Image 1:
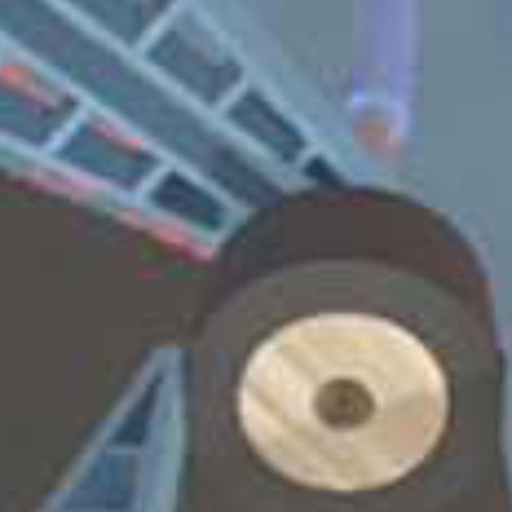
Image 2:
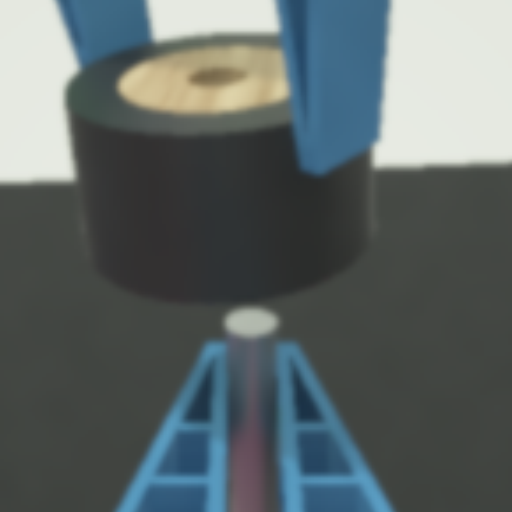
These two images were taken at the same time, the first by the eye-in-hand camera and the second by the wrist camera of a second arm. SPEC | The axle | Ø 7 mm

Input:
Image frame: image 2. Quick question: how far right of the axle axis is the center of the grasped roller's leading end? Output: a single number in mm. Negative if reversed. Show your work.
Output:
Leading end at [229, 237], axle at [251, 322]
Gap along the axis ≈ 13.8 mm
Pushed straight on, it lands at [232, 331]
Its miss has a component of 19.2 px left
Scale that way ≈ 7.52 px/mm
Offset = 19.2 / 7.52 = 2.6 mm
So: -2.6
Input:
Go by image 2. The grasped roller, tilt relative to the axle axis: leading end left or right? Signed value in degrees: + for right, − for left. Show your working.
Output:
Leading end at [229, 237]
20 mm back along its center line: [217, 84]
If it were straight, that would be at [226, 85]
The difference has a component of 9.1 px left
At about 8.42 px/mm, that's 9.1 / 8.42 = 1.1 mm
Its back end leans asin(1.1 / 20) = 3° that way, so its leading end points right
So: 3
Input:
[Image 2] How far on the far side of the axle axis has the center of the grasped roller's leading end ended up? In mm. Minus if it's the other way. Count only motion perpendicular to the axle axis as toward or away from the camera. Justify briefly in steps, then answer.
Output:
Image 2: leading end at [229, 237], axle at [251, 322]
Image 1: leading end at [346, 314], axle at [353, 284]
Let g be the gap along the axis, d the offset away from image 2's camera, and s the offset to the right in image 2
s ≈ -2.6 mm
In image 2 it looks 10.7 mm out along the axis: 0.86 g + 0.51 d = 10.7
In image 1 it looks -0.4 mm across the axis (right is positive): 0.82 d - 0.58 s = -0.4
Solving: g = 13.8 mm, d = -2.3 mm
So: -2.3
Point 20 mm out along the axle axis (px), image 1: [343, 364]
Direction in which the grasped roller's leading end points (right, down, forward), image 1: [0.03, -0.46, 0.89]
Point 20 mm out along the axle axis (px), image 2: [249, 184]
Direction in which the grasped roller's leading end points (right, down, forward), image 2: [0.07, 0.87, 0.48]
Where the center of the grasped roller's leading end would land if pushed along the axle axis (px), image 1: [353, 261]
